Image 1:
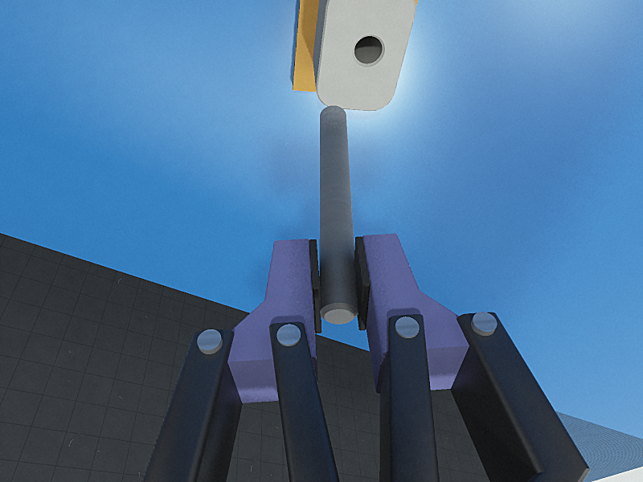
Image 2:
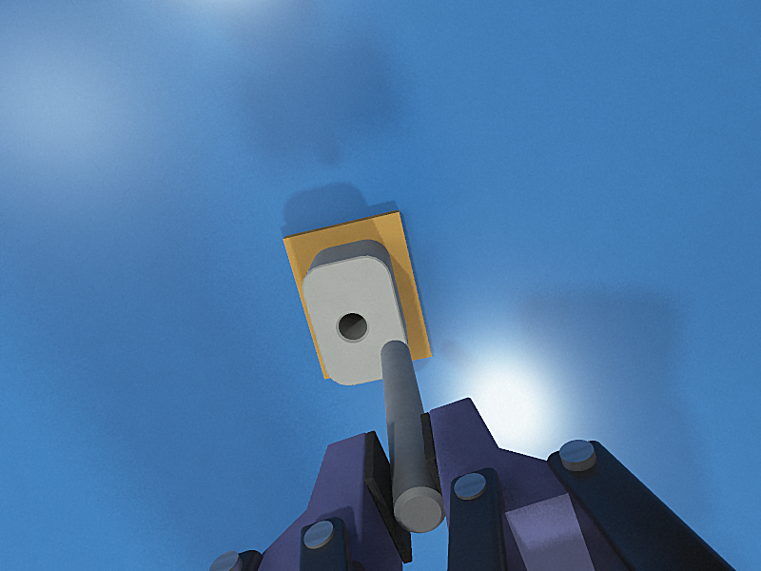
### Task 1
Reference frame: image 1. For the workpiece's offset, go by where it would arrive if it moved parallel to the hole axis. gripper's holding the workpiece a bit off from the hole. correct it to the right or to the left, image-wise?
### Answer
to the right
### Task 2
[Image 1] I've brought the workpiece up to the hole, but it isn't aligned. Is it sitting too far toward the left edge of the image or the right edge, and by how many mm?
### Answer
The left edge, 17.5 mm
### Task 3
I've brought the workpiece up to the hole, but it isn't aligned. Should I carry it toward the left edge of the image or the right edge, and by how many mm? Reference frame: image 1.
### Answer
The right edge, 17.5 mm
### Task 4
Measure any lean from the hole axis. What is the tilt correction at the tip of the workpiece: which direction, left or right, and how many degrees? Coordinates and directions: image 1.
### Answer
Left, 4°
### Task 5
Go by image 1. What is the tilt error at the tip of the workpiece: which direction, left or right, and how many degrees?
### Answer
Right, 4°
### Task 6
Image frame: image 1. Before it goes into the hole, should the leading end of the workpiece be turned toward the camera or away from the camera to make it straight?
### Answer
away
